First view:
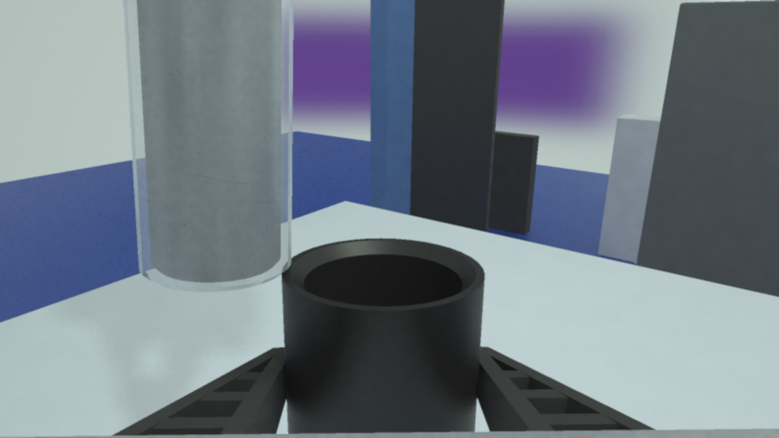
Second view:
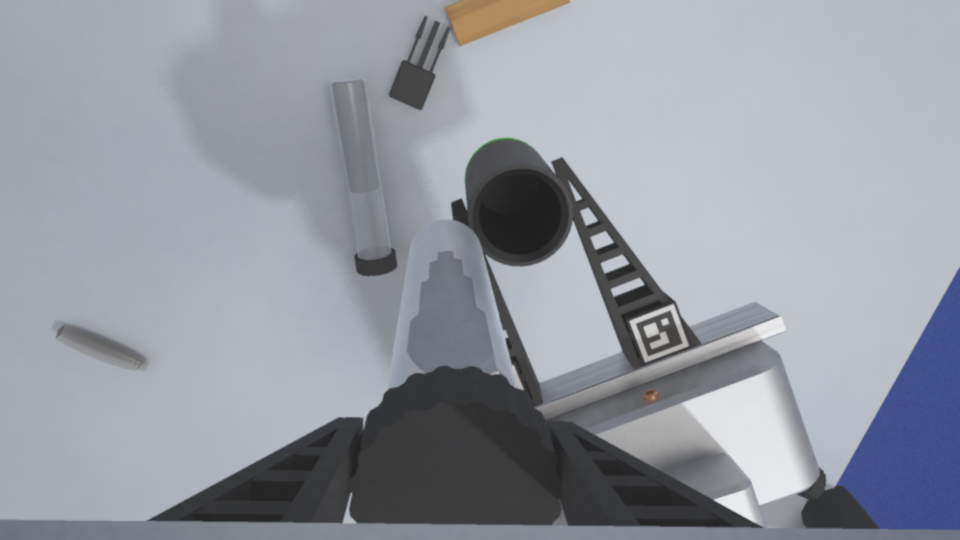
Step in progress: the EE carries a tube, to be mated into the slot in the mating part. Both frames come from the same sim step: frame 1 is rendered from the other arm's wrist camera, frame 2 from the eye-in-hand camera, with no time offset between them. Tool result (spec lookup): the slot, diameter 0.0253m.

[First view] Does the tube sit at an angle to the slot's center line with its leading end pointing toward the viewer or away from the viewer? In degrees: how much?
1.6° toward
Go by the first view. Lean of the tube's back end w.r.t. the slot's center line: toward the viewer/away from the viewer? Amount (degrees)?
1.6° away
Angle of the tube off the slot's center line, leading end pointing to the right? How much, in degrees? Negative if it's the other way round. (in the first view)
-2.3
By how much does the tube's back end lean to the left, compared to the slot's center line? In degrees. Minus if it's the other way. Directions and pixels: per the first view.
-2.3
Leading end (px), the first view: (218, 268)
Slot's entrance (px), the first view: (383, 268)
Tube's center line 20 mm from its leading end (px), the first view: (215, 137)
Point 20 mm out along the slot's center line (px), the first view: (384, 142)
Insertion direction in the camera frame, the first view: [-0.01, 0.96, 0.26]
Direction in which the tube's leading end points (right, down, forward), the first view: [-0.05, 0.97, 0.23]
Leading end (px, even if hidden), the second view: (445, 254)
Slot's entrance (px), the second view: (520, 216)
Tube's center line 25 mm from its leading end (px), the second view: (446, 277)
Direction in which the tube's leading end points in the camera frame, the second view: [-0.06, -0.28, 0.96]
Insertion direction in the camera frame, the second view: [-0.04, -0.32, 0.95]
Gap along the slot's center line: 0.6 mm
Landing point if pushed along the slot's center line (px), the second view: (445, 253)
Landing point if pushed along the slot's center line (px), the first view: (218, 272)
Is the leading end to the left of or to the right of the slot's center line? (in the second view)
Left
